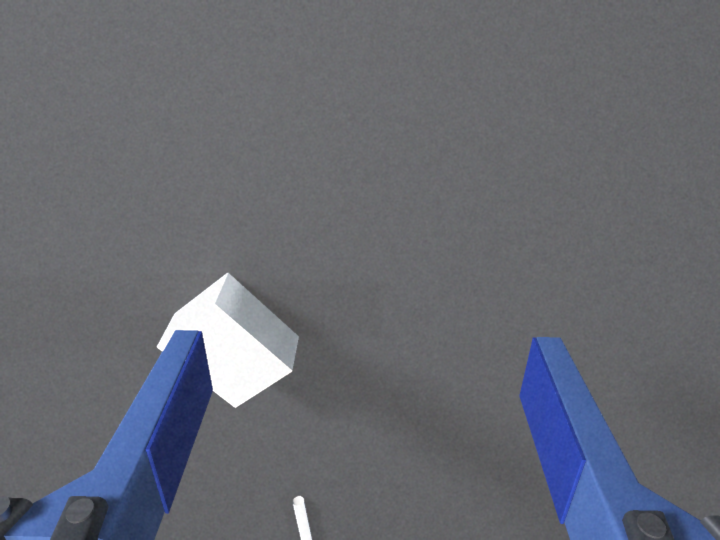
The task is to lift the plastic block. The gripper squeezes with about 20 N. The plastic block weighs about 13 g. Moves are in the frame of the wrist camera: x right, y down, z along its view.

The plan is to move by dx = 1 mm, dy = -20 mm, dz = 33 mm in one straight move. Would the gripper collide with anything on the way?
Yes
